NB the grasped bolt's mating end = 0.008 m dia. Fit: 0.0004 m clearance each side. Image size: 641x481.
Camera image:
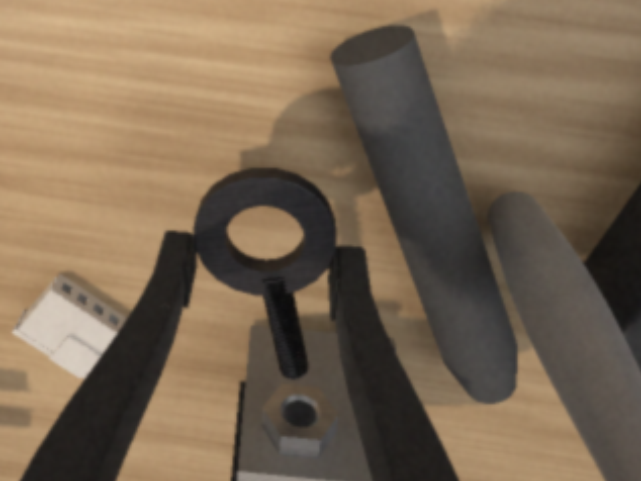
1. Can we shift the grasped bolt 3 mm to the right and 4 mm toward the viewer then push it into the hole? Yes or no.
No. Tilt the grasped bolt's tail end 13.5° to the right and 3.5° away from the viewer, pivoting on its tip. Then make that move, and guide it straight in.
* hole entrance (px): [300, 410]
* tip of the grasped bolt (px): [294, 368]
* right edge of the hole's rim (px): [317, 413]
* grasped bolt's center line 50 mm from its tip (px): [260, 211]
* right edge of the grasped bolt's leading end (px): [308, 368]
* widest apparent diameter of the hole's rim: 34 px
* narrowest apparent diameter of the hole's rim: 26 px
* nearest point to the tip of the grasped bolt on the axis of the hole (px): [303, 382]
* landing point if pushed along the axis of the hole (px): [291, 396]
